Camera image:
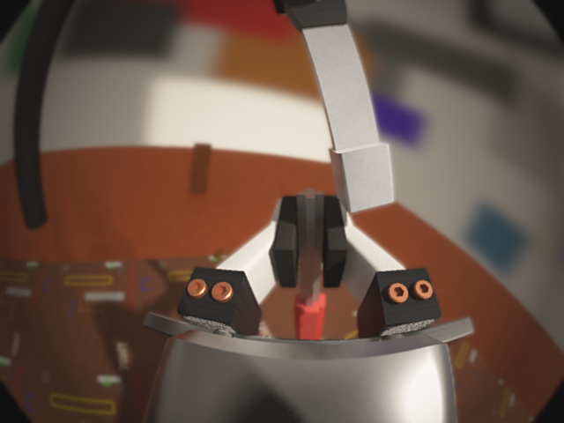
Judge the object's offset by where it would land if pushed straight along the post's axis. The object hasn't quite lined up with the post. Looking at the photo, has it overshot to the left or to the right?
It has overshot to the right.
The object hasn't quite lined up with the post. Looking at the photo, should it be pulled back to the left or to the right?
It should be pulled back to the left.
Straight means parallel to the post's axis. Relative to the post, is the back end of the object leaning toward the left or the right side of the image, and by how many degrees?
Toward the left side, 11.2 degrees
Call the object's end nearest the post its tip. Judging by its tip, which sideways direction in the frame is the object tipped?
Right
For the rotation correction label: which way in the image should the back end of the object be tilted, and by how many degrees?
Right, 11.2°
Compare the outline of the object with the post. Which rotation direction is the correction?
Clockwise
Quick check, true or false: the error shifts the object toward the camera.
True
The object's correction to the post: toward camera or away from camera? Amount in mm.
Away from camera, 9 mm.
